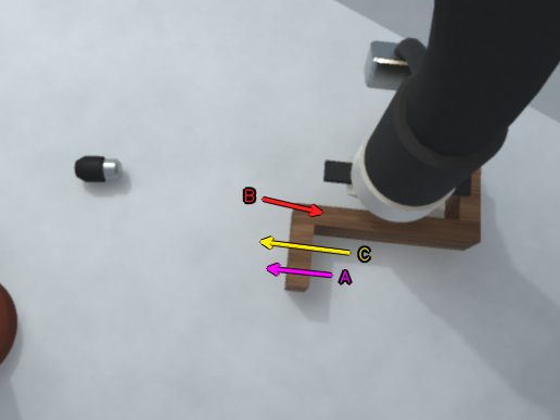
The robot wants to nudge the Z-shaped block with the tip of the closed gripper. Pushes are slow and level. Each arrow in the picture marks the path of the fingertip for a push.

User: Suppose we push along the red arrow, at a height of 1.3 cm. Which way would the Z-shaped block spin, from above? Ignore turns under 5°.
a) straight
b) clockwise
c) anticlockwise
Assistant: a
